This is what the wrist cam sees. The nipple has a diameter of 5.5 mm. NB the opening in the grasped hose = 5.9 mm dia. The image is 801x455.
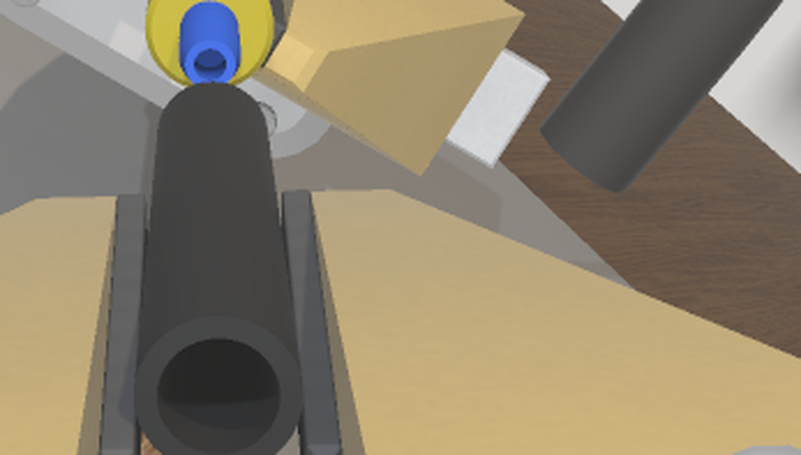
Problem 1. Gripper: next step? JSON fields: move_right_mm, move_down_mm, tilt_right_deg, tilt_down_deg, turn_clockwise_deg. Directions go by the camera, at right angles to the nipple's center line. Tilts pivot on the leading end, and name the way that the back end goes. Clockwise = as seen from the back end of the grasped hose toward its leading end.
{"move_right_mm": 0.0, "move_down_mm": 0.0, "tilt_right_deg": 0, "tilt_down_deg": 0, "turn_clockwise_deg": 0}
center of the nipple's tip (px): [210, 64]
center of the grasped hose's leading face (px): [212, 134]
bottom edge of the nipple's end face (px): [210, 89]
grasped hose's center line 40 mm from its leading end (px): [217, 331]
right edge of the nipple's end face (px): [235, 64]

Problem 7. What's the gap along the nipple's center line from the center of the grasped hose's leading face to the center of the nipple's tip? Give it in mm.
Hard to tell when looking along the axis: roughly 17 to 34 mm. A look from the side would settle it.
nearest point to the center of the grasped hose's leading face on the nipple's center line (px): [212, 133]
